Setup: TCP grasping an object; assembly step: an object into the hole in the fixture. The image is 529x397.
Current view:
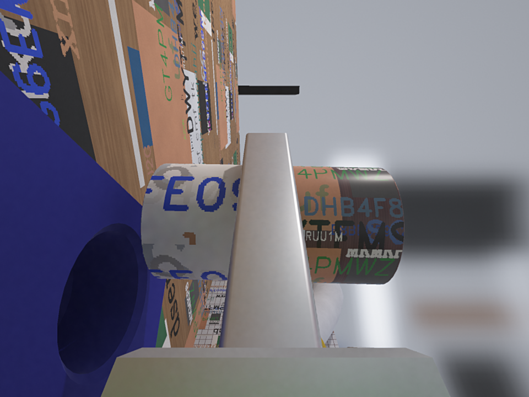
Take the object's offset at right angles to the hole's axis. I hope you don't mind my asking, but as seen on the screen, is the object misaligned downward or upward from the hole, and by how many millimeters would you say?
Upward, 20.5 mm
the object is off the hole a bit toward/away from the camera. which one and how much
away, 4.8 mm
